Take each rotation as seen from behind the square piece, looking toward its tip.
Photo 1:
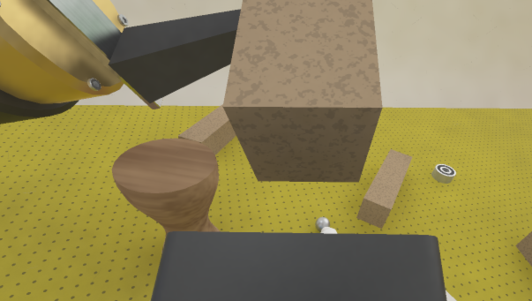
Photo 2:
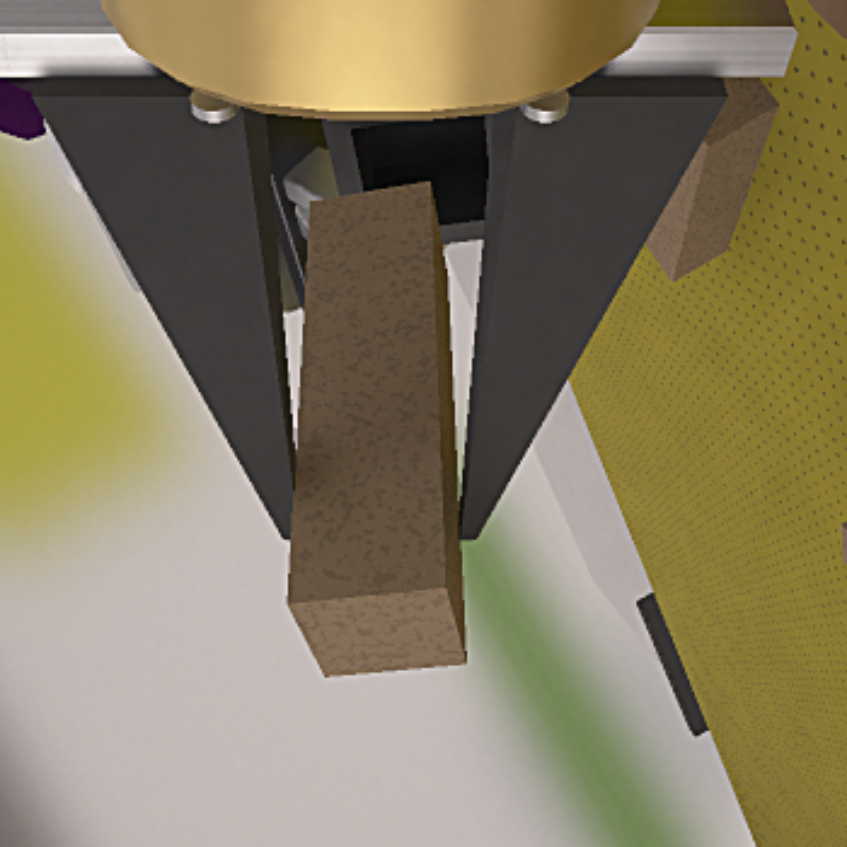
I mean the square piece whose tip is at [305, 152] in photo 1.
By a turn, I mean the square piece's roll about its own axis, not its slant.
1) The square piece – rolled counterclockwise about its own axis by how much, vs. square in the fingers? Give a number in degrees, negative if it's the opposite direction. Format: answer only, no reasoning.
11
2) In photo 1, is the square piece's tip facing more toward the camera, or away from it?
toward
